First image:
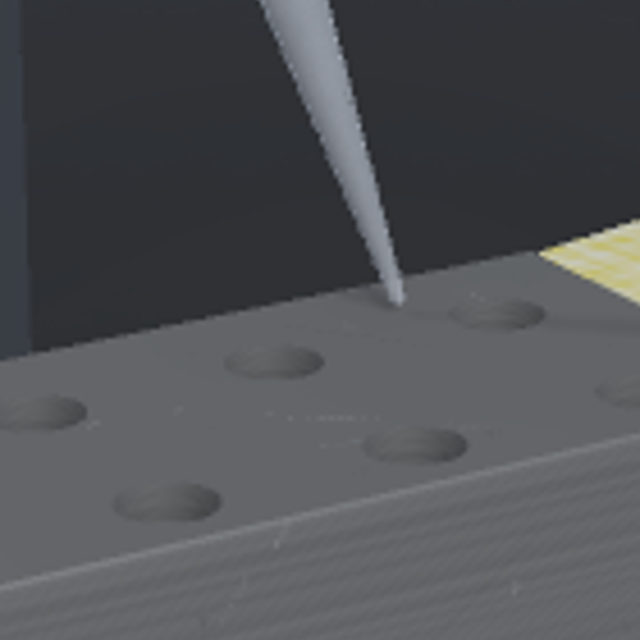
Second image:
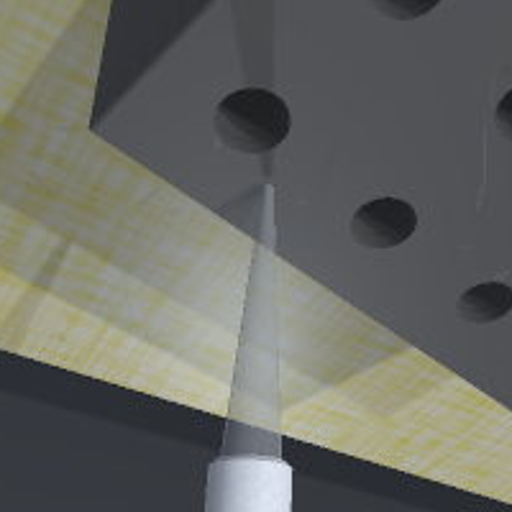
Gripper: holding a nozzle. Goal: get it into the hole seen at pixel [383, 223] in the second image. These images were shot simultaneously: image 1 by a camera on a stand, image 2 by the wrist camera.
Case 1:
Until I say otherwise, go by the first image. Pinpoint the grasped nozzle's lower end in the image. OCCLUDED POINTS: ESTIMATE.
(399, 302)

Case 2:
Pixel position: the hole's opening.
(273, 362)

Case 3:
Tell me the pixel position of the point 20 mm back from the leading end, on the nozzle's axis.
(351, 163)

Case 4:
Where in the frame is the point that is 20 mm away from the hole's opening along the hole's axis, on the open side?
(271, 217)

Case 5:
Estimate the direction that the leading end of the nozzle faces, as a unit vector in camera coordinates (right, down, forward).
[0.33, 0.94, 0.02]

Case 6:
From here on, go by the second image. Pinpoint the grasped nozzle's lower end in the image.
(267, 186)

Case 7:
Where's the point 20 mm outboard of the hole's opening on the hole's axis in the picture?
(399, 296)

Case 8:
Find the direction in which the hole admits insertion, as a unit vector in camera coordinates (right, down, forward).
[-0.10, -0.73, 0.68]

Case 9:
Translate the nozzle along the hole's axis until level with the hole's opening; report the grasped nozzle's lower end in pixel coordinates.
(267, 181)

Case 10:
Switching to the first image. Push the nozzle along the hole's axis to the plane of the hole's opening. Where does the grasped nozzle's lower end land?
(399, 312)

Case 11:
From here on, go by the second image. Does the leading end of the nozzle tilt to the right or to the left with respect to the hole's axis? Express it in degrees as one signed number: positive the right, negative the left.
9

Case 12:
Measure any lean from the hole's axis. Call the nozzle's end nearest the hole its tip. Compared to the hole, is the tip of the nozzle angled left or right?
Right.

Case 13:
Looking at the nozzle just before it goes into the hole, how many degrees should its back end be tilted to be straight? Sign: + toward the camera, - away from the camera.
+20°

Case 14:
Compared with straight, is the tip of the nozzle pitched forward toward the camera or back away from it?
The tip is pitched forward toward the camera.

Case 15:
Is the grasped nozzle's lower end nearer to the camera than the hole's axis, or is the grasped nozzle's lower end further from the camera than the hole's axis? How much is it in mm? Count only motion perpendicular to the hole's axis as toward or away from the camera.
Nearer, 14.5 mm

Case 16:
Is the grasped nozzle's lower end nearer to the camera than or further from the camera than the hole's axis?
Nearer

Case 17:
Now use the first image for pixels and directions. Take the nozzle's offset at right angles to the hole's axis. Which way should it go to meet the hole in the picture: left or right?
Left

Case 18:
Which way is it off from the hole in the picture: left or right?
Right
